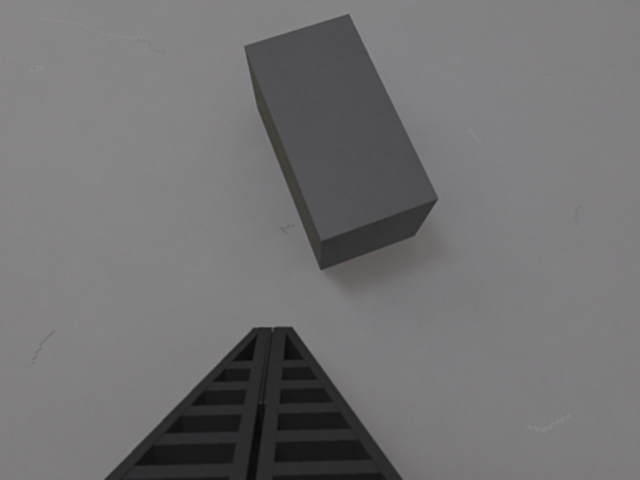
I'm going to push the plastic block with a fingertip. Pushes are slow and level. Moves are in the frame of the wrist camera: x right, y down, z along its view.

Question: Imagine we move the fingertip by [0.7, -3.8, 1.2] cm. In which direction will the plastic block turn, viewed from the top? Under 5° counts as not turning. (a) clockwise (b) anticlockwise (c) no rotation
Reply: b

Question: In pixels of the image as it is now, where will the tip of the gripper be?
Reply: [305, 196]
